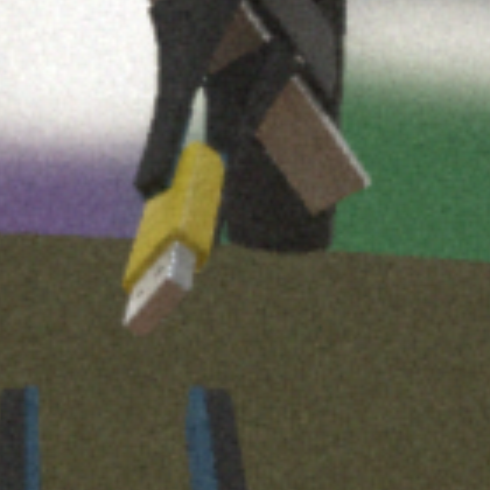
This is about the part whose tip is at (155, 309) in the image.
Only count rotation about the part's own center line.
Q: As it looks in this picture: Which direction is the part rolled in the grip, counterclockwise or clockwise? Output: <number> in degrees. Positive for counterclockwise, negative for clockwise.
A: 18

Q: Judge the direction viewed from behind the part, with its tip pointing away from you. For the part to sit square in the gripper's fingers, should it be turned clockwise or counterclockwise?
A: counterclockwise

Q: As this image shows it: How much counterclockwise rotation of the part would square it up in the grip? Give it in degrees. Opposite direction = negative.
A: -18
